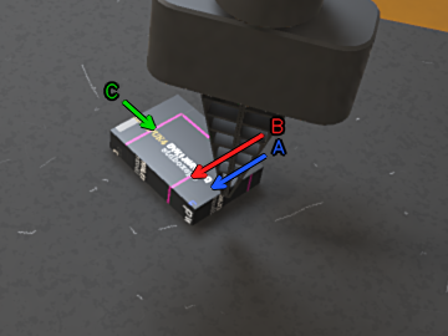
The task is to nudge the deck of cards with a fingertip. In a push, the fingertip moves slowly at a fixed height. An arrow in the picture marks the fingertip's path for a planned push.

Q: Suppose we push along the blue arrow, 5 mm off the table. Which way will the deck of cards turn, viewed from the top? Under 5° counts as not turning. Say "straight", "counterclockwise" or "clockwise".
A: clockwise
